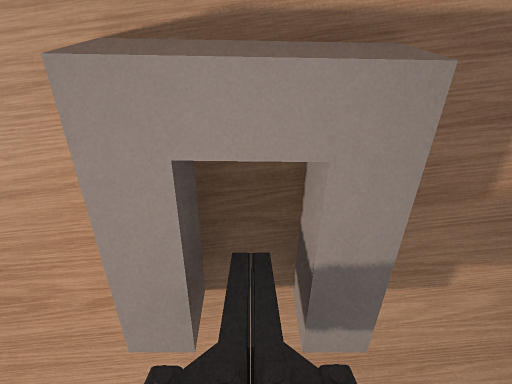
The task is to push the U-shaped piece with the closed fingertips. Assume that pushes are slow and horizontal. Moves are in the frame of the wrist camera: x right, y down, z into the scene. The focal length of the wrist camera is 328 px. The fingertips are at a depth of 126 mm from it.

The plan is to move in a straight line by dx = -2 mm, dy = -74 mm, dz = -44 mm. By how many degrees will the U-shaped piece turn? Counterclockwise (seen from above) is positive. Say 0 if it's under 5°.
0

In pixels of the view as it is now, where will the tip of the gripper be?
(239, 25)

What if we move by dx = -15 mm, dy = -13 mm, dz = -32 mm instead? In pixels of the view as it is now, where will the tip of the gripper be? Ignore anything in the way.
(195, 258)

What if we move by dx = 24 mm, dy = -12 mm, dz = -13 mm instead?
(320, 251)

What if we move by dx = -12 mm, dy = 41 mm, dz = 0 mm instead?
(219, 383)

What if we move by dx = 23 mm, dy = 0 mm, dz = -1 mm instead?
(310, 276)
